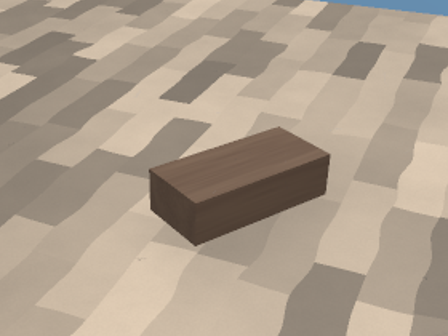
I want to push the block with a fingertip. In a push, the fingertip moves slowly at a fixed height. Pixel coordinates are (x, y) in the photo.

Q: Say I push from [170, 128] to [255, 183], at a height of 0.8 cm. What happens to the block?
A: It slides, and turns clockwise by about 35° (seen from above).
